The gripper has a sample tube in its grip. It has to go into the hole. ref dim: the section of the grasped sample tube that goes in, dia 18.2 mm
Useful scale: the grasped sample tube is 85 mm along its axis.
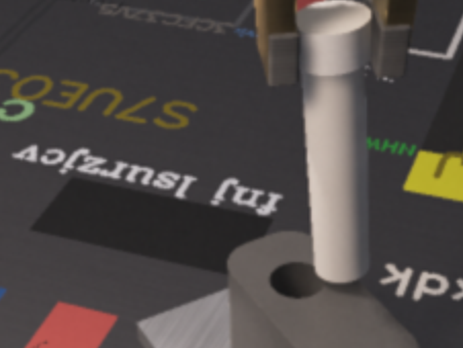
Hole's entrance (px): (297, 279)
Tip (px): (342, 268)
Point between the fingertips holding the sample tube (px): (329, 58)
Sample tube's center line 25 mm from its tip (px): (339, 204)
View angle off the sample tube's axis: 53 deg
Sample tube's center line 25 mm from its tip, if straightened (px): (347, 206)
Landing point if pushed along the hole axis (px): (341, 275)

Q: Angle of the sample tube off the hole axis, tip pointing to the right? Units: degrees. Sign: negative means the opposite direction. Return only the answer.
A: 6

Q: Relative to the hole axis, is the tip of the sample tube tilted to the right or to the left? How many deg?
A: 6 deg right

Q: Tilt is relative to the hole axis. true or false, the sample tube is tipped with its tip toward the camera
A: true

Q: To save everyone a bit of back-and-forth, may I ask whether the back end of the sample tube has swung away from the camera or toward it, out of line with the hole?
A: Away

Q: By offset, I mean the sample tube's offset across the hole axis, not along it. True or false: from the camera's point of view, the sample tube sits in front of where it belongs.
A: False

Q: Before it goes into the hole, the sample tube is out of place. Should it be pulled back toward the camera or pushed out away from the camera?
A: Pulled back
